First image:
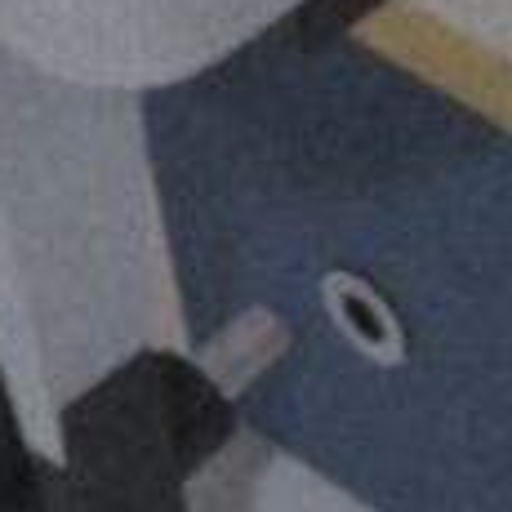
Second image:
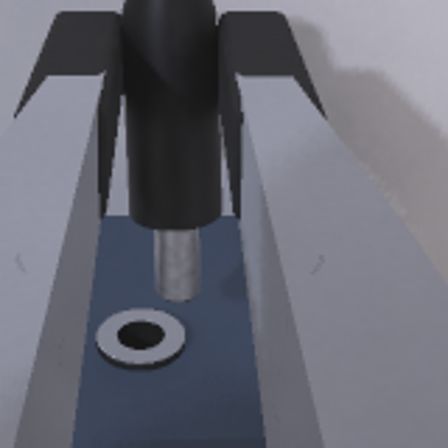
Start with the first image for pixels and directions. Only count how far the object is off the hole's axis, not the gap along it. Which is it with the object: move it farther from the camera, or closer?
Move it closer to the camera, 1.3 mm.

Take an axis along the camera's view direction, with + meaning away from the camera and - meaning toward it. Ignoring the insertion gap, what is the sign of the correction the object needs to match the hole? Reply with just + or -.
-

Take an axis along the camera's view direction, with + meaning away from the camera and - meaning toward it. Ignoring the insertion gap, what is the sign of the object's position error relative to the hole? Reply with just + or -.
+

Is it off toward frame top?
Yes

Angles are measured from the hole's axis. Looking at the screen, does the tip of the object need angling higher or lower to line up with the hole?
Lower

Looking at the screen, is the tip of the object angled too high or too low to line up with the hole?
Too high
